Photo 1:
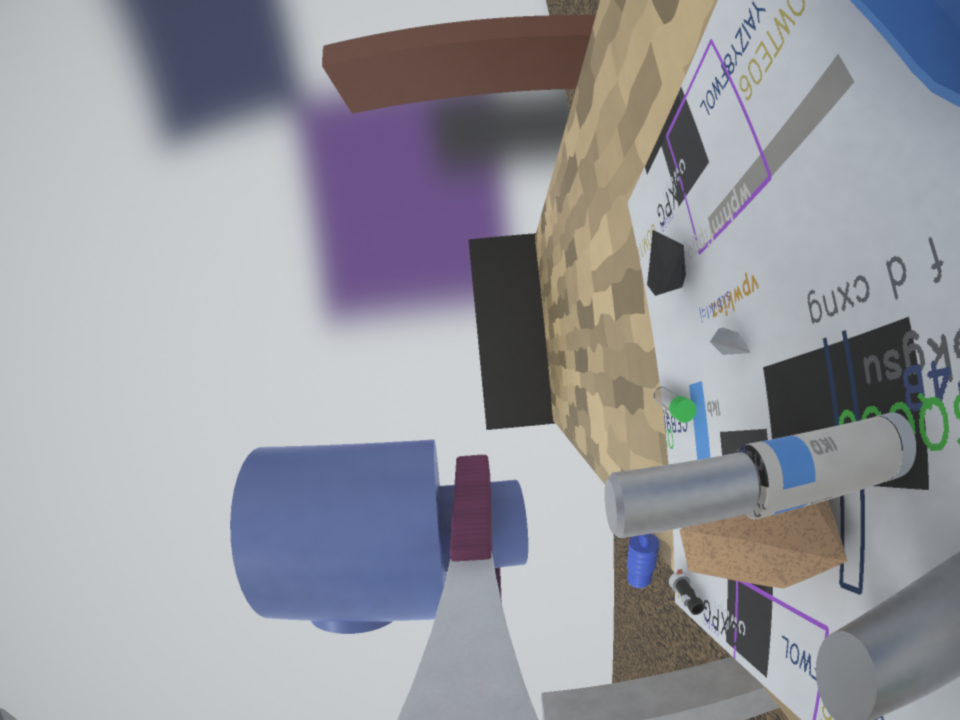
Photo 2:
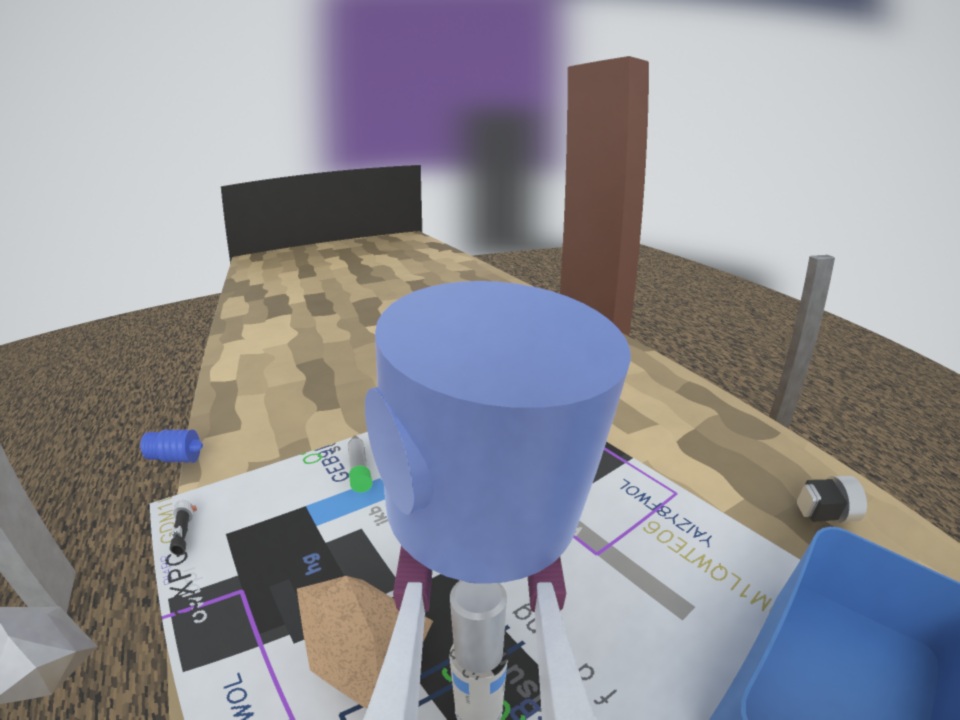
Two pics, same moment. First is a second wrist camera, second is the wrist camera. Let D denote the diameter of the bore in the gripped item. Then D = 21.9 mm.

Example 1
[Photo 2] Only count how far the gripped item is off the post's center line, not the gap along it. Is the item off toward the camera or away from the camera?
toward the camera
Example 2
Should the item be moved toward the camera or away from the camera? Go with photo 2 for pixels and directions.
away from the camera
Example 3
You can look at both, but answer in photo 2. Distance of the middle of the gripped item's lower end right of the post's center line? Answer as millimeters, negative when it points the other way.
-0.6
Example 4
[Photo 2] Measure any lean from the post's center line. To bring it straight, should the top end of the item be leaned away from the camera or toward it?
Lean it 6 degrees away from the camera.
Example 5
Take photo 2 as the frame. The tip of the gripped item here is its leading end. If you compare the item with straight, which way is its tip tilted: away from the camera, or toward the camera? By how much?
Away from the camera, 6 degrees
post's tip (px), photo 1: (610, 506)
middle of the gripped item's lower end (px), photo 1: (520, 522)
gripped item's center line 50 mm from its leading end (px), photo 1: (362, 532)
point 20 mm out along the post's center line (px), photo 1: (548, 513)
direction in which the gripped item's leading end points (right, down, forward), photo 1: [0.99, -0.06, 0.08]
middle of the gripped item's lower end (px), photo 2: (476, 549)
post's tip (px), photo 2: (478, 594)
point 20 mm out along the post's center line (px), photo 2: (478, 561)
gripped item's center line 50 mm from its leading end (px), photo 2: (491, 438)
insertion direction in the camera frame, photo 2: [0.00, 0.90, 0.43]
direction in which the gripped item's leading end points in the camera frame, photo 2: [-0.08, 0.85, 0.52]
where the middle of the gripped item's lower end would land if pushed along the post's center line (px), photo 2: (476, 598)
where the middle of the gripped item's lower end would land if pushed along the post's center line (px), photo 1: (611, 511)
